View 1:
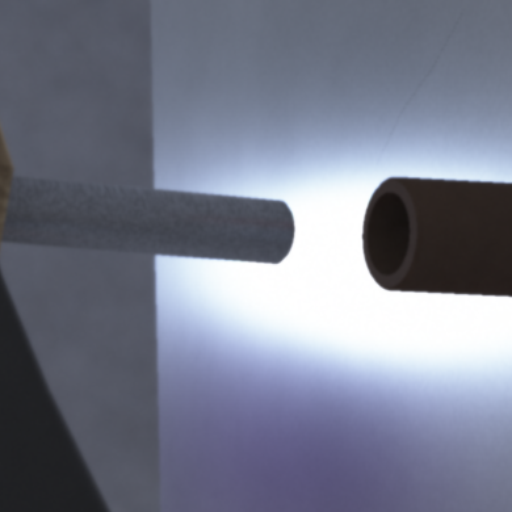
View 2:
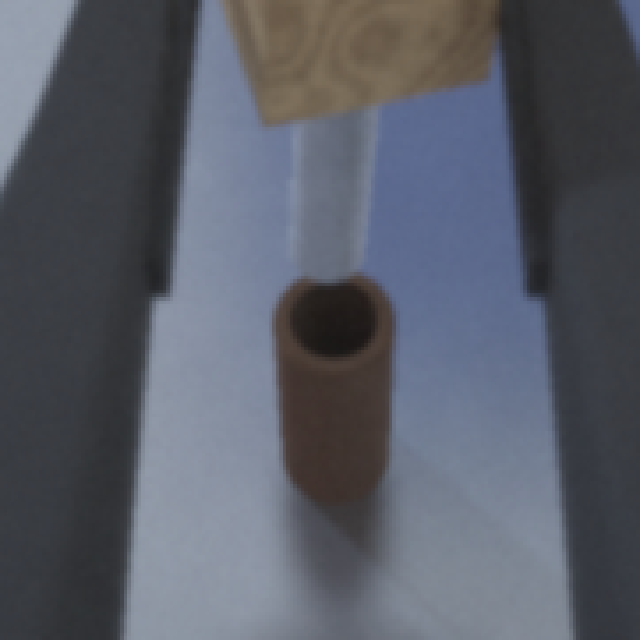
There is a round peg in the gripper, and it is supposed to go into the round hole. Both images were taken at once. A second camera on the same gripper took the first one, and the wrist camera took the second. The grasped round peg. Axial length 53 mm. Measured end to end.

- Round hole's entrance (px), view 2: (334, 318)
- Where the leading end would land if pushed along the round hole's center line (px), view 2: (328, 319)
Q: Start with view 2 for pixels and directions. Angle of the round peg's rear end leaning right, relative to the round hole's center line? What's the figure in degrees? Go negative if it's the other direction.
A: +2.9
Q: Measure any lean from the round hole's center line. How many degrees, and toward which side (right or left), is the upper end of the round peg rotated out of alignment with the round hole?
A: 2.9° to the right
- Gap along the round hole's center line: 11.2 mm
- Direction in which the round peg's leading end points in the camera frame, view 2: [-0.05, 0.72, 0.69]
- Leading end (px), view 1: (282, 232)
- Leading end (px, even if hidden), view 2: (326, 254)
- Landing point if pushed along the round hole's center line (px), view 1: (385, 238)
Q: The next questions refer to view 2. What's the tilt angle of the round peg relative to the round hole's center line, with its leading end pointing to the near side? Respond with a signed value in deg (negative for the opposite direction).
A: -0.3
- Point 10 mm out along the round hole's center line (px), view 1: (296, 229)
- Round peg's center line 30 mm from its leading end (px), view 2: (342, 39)
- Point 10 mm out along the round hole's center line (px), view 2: (333, 261)
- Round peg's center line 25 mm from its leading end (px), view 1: (53, 213)
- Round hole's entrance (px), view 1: (387, 233)
